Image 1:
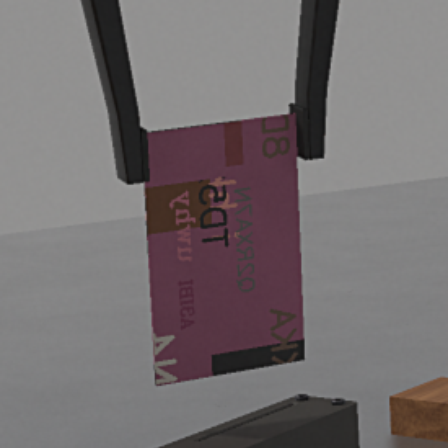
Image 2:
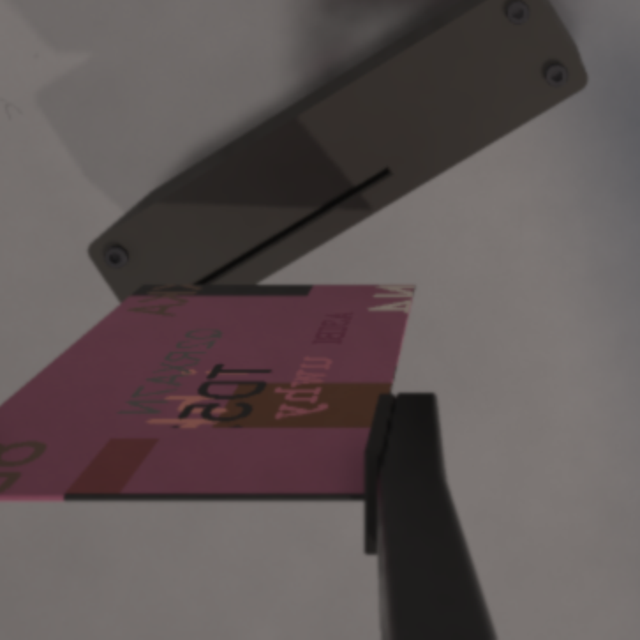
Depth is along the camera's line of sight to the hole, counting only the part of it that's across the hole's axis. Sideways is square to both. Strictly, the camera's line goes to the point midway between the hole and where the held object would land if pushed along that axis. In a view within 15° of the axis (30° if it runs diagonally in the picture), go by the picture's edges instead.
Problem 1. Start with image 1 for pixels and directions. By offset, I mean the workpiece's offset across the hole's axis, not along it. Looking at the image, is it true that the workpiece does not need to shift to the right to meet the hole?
No
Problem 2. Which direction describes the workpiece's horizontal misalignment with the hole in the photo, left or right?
Left
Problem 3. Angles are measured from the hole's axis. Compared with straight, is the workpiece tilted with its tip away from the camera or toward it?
It's tilted with its tip away from the camera.
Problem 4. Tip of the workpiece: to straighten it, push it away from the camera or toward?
Toward
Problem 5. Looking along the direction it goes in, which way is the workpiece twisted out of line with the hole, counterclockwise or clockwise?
It's twisted 32° clockwise out of line.
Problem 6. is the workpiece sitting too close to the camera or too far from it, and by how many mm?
too far from the camera, 3.4 mm
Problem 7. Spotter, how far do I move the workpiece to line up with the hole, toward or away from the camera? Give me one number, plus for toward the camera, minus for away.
+3.4 mm
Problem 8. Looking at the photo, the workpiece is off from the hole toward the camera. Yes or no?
No
